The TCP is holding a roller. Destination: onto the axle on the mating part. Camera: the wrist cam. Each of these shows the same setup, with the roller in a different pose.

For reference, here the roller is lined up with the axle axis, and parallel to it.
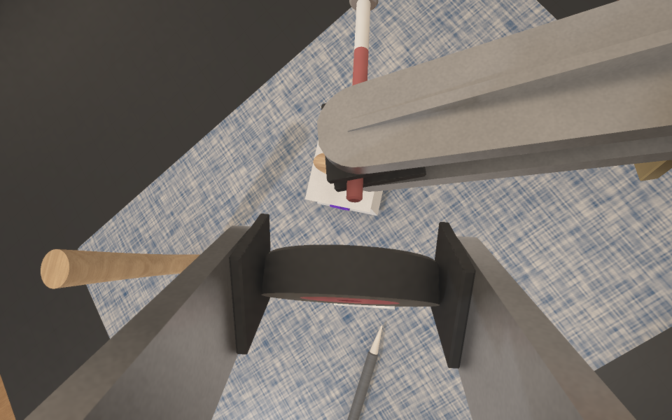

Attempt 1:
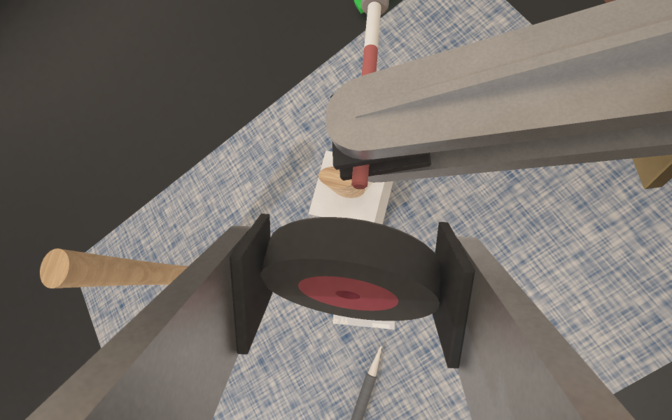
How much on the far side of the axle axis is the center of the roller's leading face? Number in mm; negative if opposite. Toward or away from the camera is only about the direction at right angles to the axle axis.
1.6

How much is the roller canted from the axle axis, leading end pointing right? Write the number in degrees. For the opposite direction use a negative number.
4

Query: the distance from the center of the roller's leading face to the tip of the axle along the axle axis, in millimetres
18.7

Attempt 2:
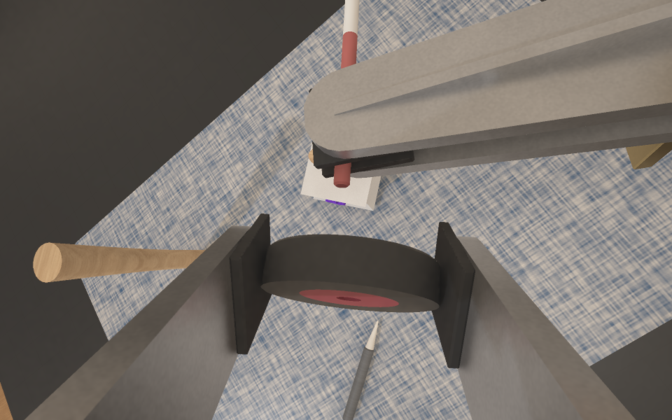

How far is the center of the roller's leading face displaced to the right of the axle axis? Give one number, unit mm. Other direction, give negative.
3.8

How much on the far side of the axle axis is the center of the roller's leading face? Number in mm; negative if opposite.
2.3

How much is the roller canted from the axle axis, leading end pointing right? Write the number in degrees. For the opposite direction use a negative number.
3

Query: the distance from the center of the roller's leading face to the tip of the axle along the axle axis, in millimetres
18.6

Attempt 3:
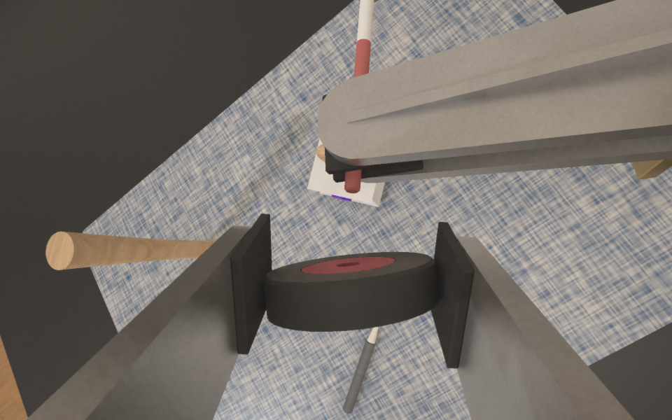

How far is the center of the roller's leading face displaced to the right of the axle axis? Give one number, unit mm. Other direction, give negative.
0.5

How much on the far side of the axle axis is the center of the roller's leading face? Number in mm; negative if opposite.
-1.3

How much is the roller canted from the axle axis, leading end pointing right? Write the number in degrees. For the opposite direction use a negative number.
-11

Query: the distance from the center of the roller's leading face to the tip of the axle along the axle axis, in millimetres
19.7

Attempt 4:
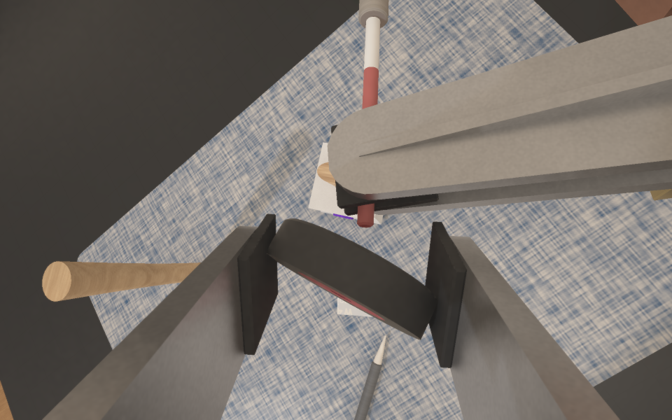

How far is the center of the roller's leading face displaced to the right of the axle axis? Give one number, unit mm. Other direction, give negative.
-1.2

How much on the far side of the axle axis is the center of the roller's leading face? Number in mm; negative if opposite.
0.2

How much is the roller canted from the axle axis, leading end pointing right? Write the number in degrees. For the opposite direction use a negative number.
25

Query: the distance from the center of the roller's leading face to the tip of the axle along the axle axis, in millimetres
8.9

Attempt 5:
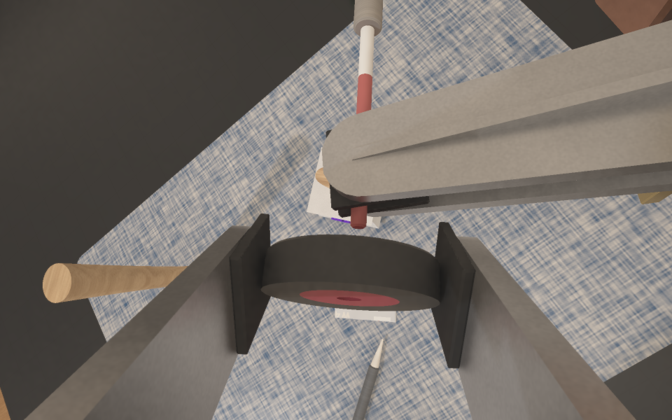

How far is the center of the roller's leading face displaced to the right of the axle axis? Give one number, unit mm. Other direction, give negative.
-1.3

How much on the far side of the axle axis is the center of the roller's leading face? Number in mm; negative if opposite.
-2.7

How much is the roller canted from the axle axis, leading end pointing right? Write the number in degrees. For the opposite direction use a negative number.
1

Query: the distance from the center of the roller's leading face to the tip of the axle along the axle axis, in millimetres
9.0

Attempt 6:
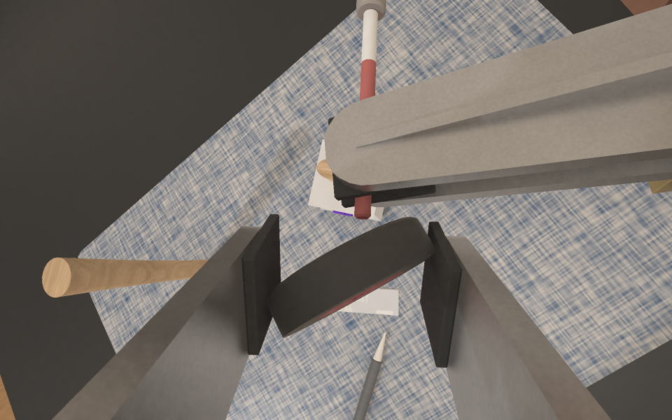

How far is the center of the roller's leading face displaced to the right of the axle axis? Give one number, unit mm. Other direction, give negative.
-4.6

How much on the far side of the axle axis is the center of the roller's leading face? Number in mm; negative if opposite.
1.0

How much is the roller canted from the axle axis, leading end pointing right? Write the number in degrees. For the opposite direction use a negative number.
-32

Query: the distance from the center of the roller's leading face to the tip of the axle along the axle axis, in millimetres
10.9

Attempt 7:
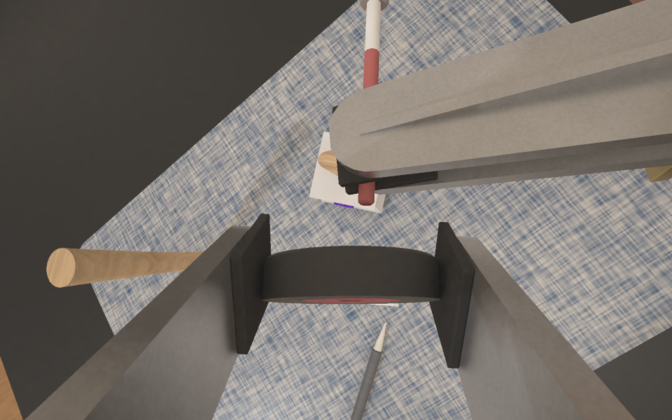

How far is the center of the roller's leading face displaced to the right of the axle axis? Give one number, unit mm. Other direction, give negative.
-3.5

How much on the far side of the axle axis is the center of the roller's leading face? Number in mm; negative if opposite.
-0.4

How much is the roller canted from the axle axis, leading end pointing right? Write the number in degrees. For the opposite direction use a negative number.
-3

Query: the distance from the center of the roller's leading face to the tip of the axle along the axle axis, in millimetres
15.1
